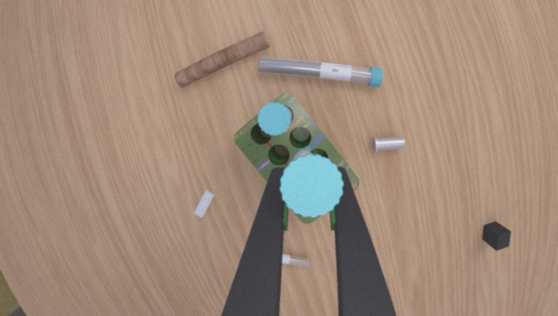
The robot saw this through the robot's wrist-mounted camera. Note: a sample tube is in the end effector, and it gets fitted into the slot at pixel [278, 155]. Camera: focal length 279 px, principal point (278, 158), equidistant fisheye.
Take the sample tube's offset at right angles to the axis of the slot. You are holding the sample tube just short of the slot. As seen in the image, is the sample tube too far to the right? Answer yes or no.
Yes
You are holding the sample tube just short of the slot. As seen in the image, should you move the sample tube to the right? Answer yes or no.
No
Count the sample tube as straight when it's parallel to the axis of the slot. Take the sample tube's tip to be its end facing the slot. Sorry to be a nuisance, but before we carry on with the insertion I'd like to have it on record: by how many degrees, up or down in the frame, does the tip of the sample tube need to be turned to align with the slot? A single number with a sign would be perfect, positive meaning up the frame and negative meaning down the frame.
+6.9°
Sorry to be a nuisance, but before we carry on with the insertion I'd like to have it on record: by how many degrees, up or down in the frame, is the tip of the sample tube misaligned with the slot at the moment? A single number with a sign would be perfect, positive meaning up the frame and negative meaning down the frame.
-6.9°
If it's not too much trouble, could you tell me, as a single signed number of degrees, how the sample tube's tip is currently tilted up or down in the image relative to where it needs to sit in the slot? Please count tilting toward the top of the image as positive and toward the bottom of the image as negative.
-6.9°
